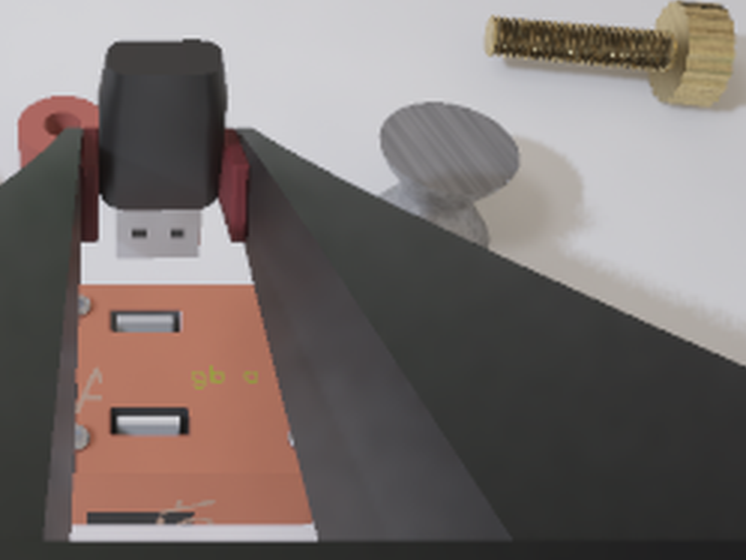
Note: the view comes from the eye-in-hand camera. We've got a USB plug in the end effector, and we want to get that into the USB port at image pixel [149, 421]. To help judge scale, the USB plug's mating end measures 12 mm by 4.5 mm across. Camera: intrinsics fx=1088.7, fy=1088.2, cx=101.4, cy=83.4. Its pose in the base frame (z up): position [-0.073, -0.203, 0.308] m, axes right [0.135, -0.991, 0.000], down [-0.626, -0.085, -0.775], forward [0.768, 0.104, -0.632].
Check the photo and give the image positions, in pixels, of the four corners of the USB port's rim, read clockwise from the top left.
(108, 407), (188, 407), (190, 436), (109, 436)
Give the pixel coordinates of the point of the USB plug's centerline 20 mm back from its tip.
(160, 150)
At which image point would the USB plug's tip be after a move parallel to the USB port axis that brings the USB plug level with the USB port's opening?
(150, 381)
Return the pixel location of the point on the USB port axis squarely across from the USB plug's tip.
(155, 287)
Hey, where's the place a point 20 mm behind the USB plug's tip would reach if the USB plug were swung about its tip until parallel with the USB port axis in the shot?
(161, 144)
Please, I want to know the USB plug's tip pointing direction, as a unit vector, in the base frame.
[0.06, 0.00, -1.00]
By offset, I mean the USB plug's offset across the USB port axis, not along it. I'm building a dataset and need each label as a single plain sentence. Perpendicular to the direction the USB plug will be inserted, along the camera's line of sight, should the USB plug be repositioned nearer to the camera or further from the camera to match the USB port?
It should be repositioned nearer to the camera.
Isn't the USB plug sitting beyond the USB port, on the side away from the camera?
Yes
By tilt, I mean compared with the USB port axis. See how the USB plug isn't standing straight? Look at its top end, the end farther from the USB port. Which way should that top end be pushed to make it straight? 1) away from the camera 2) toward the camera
1
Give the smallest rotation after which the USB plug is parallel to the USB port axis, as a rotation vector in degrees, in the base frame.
[0, 3, 0]
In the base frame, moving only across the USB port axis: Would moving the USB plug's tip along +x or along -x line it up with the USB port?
-x
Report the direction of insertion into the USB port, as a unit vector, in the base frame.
[0.00, 0.00, -1.00]
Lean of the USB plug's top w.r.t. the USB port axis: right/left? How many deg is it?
0 degrees
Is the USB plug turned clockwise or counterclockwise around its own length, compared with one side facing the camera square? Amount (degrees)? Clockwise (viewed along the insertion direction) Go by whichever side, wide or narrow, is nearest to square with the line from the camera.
4 degrees counterclockwise
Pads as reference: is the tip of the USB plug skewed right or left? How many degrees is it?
0 degrees
